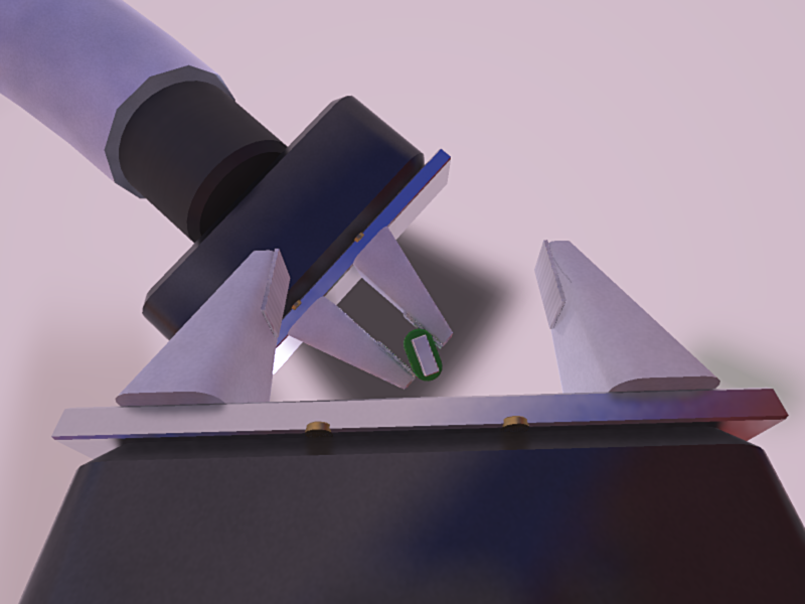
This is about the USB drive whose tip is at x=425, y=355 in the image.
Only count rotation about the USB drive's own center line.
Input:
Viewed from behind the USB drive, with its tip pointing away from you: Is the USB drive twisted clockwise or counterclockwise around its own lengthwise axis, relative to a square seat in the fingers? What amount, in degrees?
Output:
28° counterclockwise
